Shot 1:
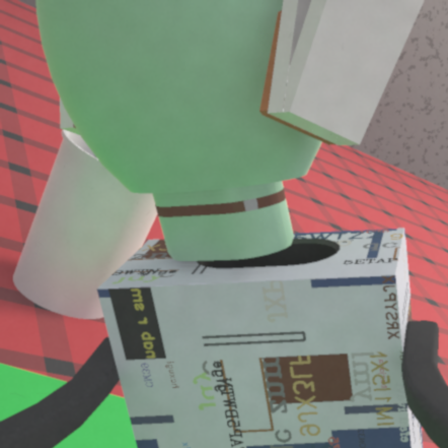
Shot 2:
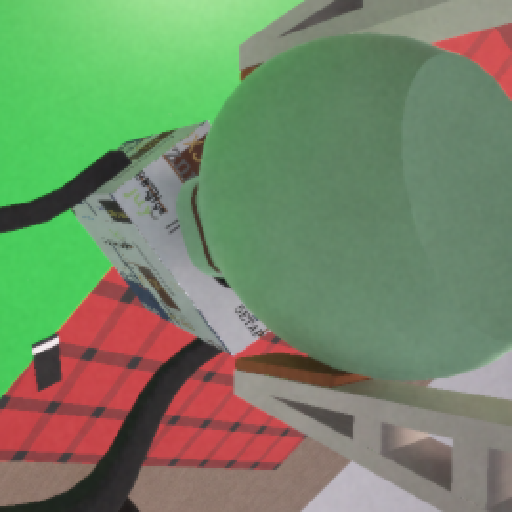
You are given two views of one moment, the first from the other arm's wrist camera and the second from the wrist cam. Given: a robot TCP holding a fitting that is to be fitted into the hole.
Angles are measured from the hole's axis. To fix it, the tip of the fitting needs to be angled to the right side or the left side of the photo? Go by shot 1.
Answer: It needs to be angled to the left side.

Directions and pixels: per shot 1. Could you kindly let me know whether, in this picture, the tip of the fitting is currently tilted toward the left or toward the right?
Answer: The tip is tilted toward the right.

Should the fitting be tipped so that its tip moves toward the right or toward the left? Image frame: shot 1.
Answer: Its tip should move toward the left.

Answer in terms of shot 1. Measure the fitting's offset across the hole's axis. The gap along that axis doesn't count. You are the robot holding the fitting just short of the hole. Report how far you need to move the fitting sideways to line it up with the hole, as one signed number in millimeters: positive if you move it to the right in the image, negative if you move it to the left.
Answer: +6 mm

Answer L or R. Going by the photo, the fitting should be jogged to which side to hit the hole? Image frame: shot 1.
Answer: R

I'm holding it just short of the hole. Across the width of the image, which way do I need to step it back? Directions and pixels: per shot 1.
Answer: To the right.

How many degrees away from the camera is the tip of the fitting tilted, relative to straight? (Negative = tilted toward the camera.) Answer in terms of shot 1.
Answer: -6°

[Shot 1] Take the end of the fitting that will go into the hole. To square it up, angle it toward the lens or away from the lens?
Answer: Away from the lens
